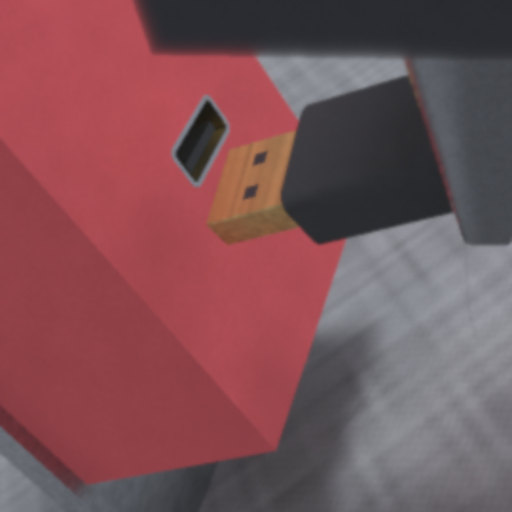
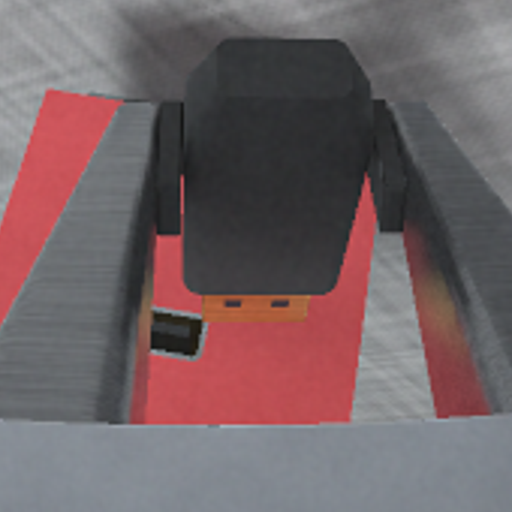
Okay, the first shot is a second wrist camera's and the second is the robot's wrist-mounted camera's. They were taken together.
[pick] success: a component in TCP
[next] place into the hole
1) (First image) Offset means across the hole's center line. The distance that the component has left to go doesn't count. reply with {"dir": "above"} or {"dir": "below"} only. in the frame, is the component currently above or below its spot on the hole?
{"dir": "below"}
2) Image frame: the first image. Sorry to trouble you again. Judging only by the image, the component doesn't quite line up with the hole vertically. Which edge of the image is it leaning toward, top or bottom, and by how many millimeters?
Bottom, 7.9 mm
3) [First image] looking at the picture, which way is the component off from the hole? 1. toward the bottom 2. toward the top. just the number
1
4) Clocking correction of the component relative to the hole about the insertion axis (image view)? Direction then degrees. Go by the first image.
CW 10 deg
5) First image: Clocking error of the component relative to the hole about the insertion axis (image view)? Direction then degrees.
CCW 10 deg
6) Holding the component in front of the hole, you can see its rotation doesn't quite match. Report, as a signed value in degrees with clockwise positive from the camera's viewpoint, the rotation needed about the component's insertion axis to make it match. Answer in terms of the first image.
+10 degrees
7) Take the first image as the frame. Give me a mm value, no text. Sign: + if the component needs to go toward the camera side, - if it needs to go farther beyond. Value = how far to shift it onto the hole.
-9.6
